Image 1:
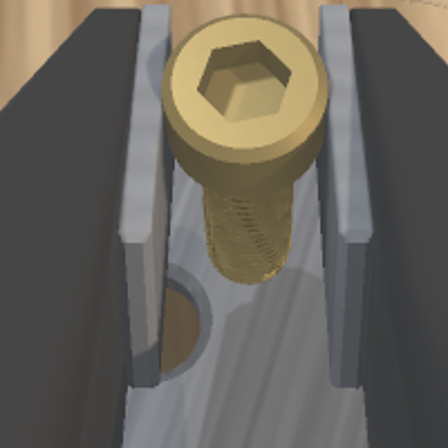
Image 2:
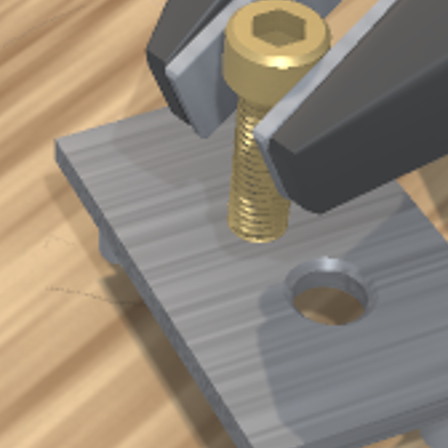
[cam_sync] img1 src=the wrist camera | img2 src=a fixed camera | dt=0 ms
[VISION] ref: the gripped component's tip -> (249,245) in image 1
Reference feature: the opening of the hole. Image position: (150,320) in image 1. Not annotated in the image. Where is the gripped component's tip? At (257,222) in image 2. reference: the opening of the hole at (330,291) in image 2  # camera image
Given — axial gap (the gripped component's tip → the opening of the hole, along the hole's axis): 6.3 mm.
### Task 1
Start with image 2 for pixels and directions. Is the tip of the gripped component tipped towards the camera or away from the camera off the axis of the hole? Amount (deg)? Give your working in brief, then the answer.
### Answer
Tip at (257,222)
20 mm back along its center line: (274,70)
If it were straight, that would be at (269,67)
The difference has a component of 2.5 px towards the camera
At about 7.12 px/mm, that's 2.5 / 7.12 = 0.4 mm
Its rear end leans asin(0.4 / 20) = 1° that way, so its tip points away from the camera
Answer: Away, 1°

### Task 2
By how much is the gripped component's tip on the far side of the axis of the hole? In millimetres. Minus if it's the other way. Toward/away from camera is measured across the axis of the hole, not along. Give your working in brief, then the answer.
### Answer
Image 2: tip at (257,222), hole at (330,291)
Image 1: tip at (249,245), hole at (150,320)
Let g be the gap along the axis, d the offset away from image 2's camera, and s the offset to the right in image 2
s ≈ -7.6 mm
In image 2 it looks 5.6 mm out along the axis: 0.69 g + 0.72 d + 0.02 s = 5.6
In image 1 it looks 3.8 mm out along the axis: 0.3 g - 0.83 d - 0.46 s = 3.8
Solving: g = 6.3 mm, d = 1.9 mm
Answer: 1.9

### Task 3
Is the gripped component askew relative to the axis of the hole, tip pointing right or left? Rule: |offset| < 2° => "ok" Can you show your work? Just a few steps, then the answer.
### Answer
Tip at (257,222)
20 mm back along its center line: (274,70)
If it were straight, that would be at (269,67)
The difference has a component of 4.7 px right
At about 11.25 px/mm, that's 4.7 / 11.25 = 0.4 mm
Its rear end leans asin(0.4 / 20) = 1° that way, so its tip points left
Answer: ok
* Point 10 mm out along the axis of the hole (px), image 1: (144,273)
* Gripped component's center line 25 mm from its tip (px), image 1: (244,81)
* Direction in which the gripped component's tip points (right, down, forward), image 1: [0.01, 0.59, 0.81]
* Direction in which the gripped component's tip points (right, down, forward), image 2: [0.07, 0.75, 0.66]
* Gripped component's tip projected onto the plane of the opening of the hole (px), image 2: (253,267)
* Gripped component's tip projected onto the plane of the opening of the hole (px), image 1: (247,276)

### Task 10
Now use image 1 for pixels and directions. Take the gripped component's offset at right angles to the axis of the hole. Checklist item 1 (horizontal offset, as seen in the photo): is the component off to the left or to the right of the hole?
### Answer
Right

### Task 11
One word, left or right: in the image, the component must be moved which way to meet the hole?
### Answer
left

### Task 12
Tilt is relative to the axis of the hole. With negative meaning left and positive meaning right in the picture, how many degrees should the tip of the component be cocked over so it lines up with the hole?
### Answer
-2°
